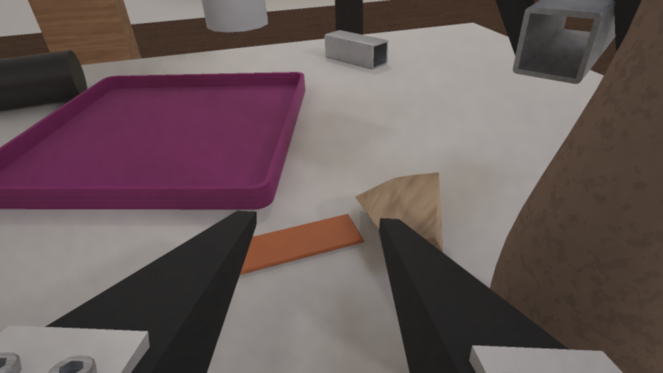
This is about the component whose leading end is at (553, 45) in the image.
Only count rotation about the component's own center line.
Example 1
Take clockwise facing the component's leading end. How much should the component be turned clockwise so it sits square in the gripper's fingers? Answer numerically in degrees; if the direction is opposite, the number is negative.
-19
